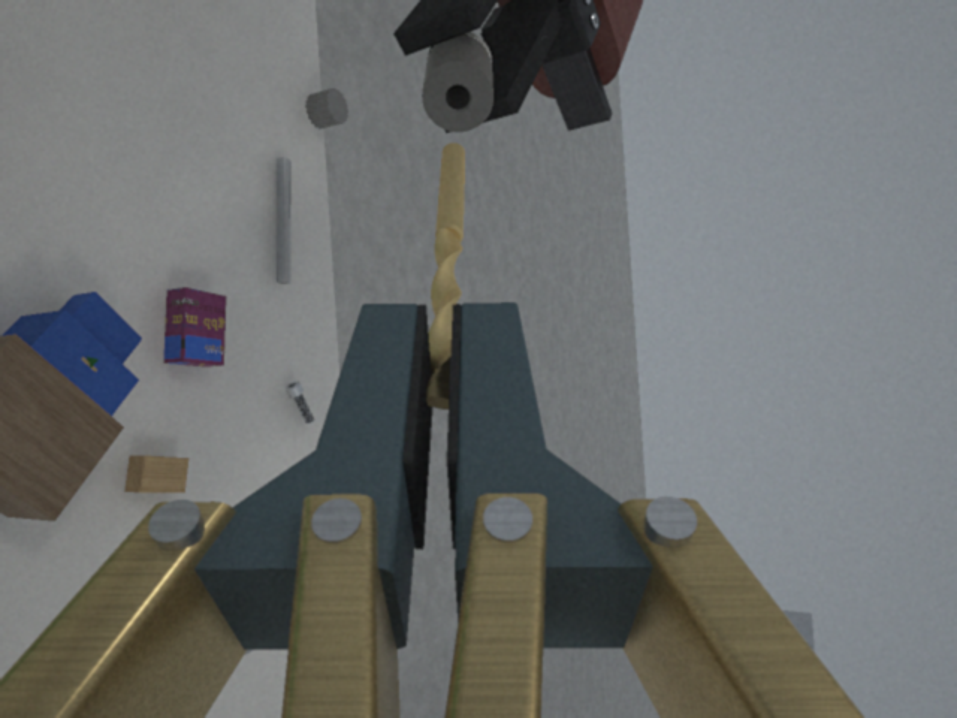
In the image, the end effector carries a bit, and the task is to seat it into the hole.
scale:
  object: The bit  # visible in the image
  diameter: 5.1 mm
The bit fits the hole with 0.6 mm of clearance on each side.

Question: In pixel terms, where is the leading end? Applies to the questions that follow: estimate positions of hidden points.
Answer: [453, 152]
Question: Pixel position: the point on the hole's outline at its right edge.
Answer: [470, 99]
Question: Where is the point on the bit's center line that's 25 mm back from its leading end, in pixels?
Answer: [450, 214]
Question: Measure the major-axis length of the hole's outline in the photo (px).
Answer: 25
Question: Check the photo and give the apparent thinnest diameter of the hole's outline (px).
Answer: 25
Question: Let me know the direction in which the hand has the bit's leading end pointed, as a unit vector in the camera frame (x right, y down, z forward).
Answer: [0.00, -0.69, 0.73]
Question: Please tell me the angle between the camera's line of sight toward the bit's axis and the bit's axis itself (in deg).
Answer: 27
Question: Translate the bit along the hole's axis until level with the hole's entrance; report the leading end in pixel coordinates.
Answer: [456, 97]
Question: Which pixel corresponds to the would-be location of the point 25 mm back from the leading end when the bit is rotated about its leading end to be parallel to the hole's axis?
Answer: [450, 214]
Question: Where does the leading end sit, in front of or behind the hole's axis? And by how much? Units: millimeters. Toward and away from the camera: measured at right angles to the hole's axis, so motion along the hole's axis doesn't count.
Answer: 0.2 mm in front
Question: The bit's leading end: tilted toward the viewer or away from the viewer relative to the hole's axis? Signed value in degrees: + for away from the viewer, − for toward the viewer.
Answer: 0
